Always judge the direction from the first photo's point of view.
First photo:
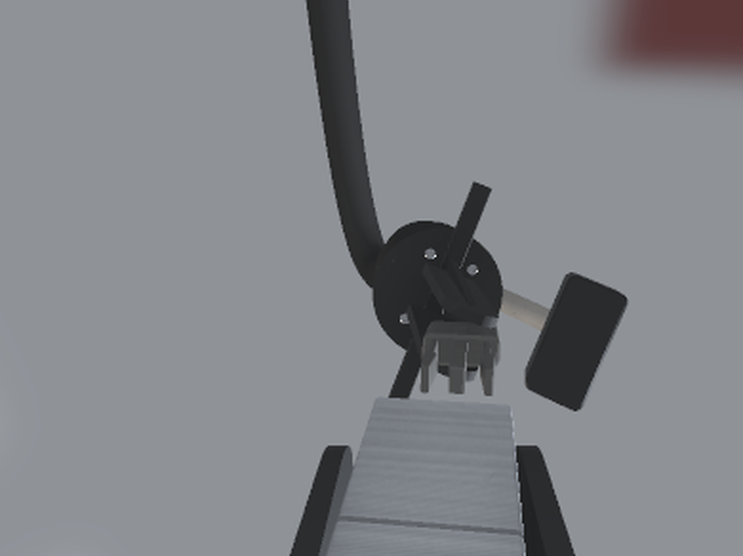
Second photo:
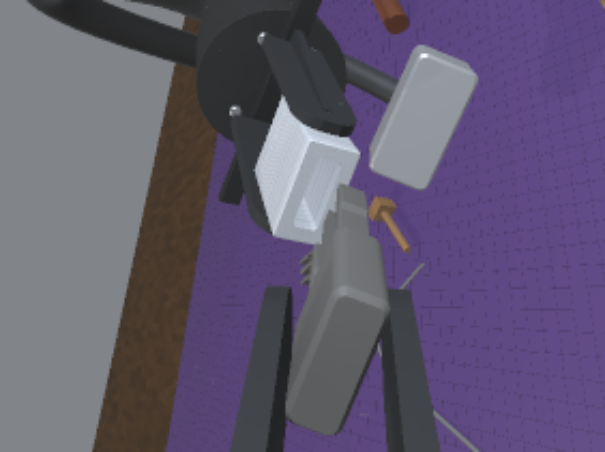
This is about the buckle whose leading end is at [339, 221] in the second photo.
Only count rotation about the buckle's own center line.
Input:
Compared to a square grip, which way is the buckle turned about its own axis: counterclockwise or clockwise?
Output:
counterclockwise

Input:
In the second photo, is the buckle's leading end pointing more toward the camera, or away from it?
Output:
away

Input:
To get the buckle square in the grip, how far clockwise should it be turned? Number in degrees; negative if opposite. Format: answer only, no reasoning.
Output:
20.5
